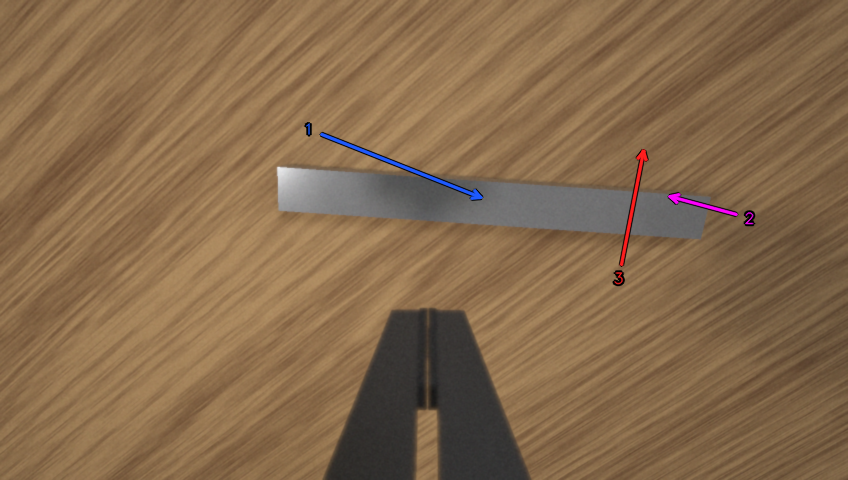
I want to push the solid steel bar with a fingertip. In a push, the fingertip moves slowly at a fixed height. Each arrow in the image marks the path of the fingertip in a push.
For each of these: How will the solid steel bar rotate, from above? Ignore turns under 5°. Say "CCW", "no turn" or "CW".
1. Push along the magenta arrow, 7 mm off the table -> no turn
